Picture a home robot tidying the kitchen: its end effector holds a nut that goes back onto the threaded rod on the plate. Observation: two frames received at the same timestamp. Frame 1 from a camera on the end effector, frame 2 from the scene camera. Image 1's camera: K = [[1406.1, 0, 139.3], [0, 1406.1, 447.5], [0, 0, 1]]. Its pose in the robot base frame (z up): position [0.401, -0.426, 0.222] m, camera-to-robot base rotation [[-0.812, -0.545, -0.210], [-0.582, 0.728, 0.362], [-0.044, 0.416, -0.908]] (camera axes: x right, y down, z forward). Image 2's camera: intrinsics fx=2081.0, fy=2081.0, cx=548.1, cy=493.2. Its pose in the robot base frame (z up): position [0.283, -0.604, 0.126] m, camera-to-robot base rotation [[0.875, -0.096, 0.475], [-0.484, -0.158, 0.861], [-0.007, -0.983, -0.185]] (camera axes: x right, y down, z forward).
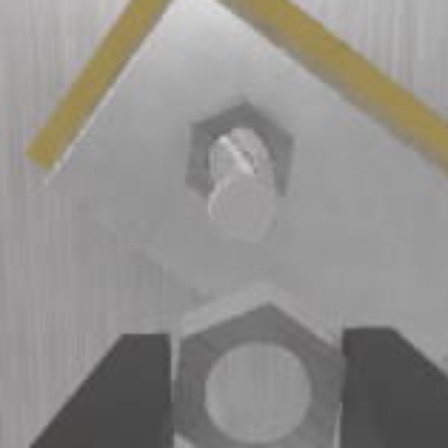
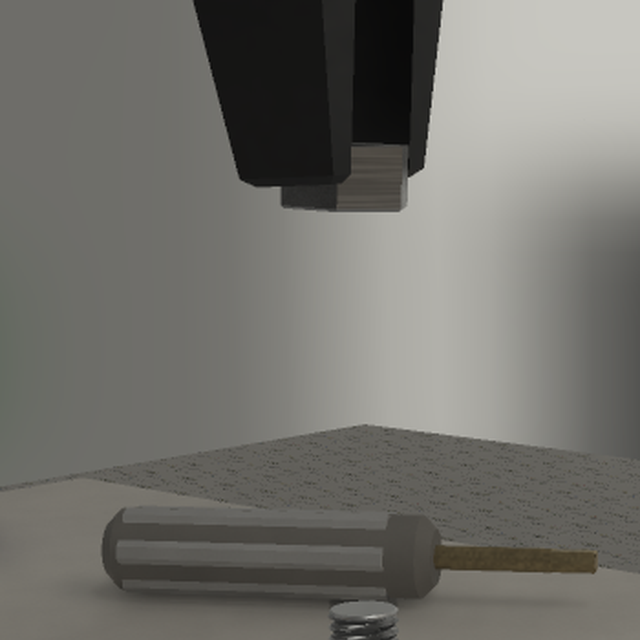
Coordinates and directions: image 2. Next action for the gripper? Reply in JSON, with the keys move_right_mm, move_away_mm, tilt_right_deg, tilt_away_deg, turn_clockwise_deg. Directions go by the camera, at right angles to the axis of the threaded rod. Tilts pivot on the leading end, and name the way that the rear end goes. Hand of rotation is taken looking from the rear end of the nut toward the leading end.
{"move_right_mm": 0.9, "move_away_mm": -0.6, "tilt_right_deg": -2, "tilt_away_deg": 1, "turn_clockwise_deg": 0}
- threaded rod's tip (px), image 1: (243, 209)
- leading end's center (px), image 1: (255, 365)
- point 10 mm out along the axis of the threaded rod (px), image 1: (246, 235)
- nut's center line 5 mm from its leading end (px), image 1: (256, 385)
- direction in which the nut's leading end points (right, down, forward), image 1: [0.05, -0.38, 0.92]
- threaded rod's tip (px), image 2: (363, 608)
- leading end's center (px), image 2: (344, 208)
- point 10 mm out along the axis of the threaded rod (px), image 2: (361, 520)
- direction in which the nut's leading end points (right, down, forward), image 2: [-0.03, 0.98, 0.20]
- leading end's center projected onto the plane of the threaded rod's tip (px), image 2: (354, 607)
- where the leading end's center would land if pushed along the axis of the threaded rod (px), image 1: (243, 219)
